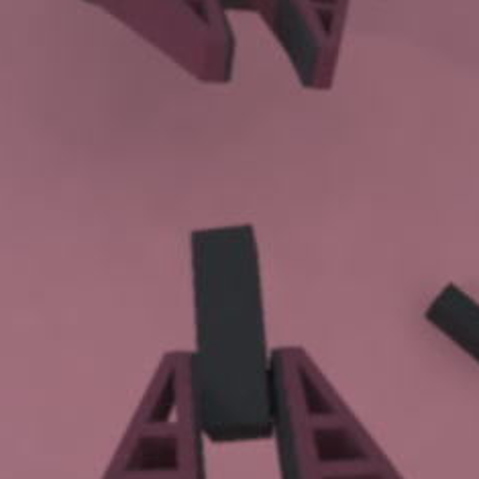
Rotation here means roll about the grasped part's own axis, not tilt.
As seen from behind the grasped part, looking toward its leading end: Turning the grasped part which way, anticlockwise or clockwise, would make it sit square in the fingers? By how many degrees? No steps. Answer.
10 deg clockwise
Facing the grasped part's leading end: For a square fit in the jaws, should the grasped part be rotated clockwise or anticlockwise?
Anticlockwise
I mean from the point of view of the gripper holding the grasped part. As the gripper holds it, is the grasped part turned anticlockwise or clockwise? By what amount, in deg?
10 deg anticlockwise
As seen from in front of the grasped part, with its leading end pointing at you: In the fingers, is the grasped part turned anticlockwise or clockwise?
Clockwise
